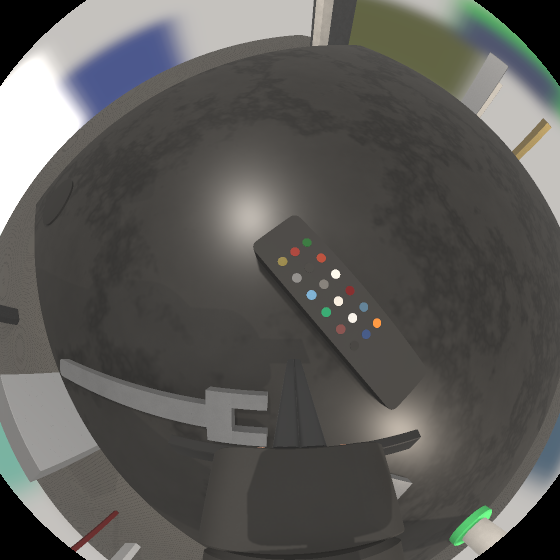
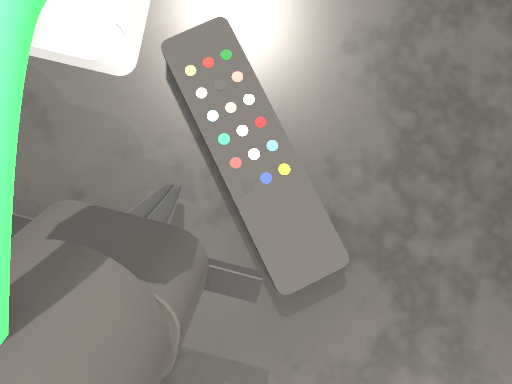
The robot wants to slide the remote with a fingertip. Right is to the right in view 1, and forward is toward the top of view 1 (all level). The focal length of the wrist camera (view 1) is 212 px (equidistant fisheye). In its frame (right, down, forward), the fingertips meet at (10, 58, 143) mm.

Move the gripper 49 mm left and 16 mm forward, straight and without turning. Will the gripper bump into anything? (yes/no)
no

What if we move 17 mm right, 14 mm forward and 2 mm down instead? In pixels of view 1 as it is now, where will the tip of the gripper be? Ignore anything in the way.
(317, 340)

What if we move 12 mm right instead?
(311, 360)

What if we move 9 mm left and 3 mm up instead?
(281, 362)

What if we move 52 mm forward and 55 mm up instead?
(300, 266)

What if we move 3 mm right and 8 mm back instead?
(298, 371)

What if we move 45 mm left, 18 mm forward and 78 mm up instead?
(183, 336)
